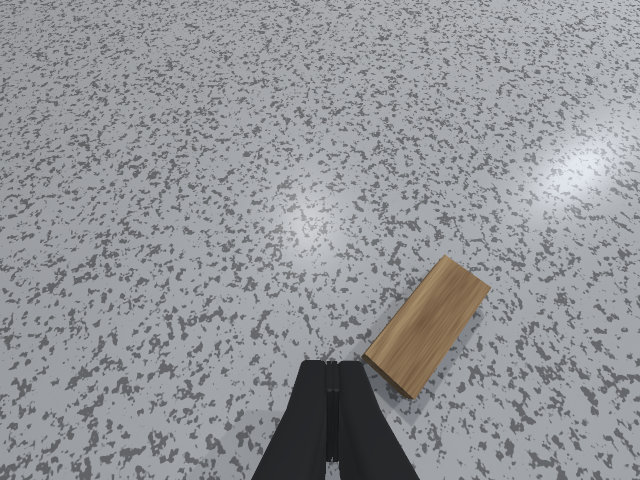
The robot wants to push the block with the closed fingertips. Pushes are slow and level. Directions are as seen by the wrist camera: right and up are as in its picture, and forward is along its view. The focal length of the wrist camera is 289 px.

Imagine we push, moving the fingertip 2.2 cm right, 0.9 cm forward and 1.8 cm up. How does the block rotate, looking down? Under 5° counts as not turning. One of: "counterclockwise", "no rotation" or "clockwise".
clockwise
